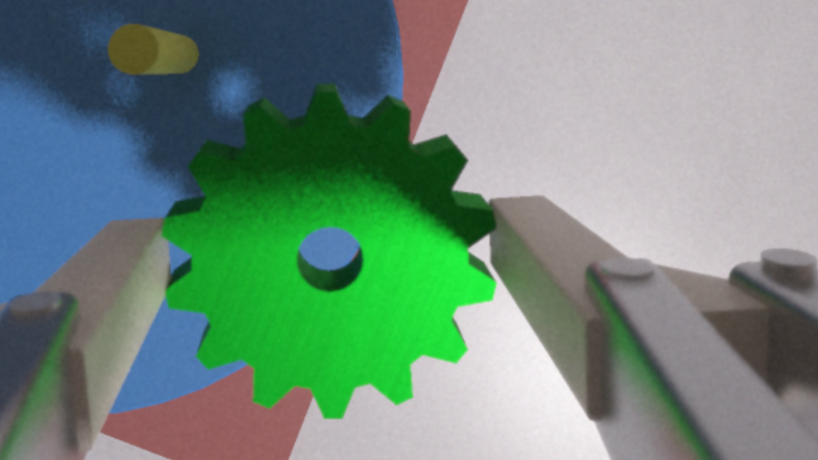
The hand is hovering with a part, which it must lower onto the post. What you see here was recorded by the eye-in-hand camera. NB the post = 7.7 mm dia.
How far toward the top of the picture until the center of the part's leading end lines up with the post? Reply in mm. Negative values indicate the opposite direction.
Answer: 28
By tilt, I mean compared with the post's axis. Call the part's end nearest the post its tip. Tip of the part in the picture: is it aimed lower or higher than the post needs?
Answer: higher
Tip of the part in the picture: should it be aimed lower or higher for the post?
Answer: lower
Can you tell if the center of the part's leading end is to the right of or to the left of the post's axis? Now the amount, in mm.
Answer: right, 30 mm
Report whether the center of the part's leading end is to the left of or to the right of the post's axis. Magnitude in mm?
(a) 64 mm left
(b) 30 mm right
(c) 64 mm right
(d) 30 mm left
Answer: b
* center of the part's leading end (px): (329, 240)
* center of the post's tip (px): (133, 49)
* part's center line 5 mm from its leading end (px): (329, 251)
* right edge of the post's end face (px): (158, 49)
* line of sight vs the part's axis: 19°
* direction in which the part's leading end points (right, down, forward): [-0.01, -0.13, 0.99]
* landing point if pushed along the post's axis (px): (328, 231)
